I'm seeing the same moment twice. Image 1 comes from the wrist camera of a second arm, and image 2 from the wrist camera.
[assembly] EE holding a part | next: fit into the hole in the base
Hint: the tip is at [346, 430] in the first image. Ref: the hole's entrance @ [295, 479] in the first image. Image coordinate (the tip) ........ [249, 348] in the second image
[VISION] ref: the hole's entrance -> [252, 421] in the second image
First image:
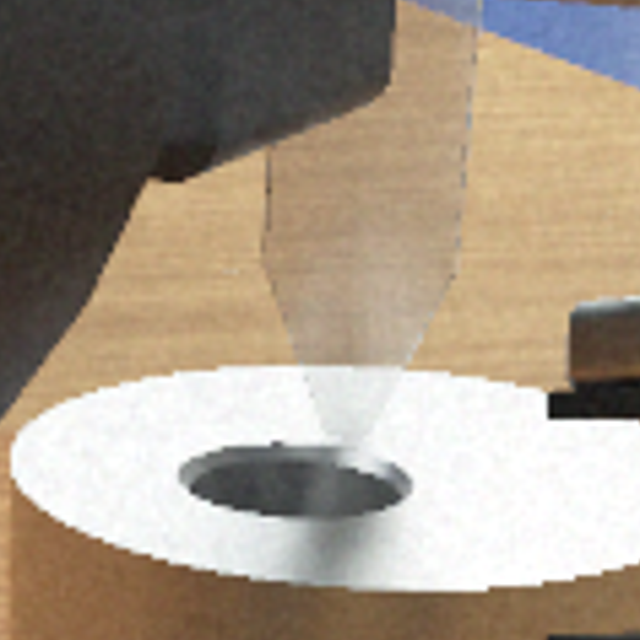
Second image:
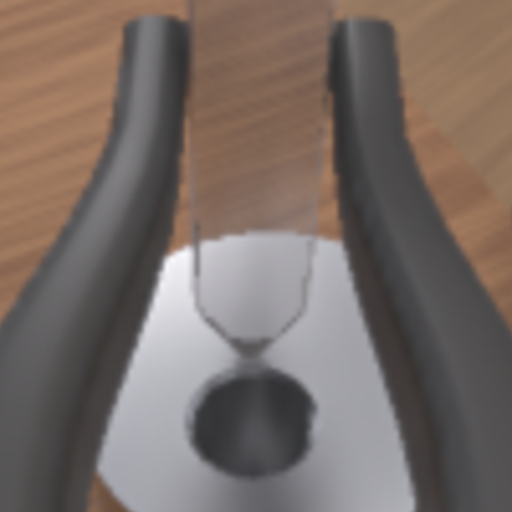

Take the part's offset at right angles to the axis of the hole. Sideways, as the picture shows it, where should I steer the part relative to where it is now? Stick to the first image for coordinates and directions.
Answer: Further left
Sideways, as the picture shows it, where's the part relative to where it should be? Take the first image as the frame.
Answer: Too far right
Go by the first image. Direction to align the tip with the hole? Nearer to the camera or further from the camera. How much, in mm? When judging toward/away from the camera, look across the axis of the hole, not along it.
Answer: Nearer, 11.7 mm
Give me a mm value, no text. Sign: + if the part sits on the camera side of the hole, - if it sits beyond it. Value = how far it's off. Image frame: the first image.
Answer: -11.7
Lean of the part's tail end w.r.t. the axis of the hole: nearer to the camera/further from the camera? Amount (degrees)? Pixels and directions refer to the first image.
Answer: 0 degrees
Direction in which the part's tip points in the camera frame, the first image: [-0.03, 0.94, 0.34]
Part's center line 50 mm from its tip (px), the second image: [257, 118]
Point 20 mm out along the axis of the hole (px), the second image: [253, 348]
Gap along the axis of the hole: 0.7 mm
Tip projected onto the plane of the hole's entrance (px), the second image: [249, 350]
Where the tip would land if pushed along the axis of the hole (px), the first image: [345, 437]
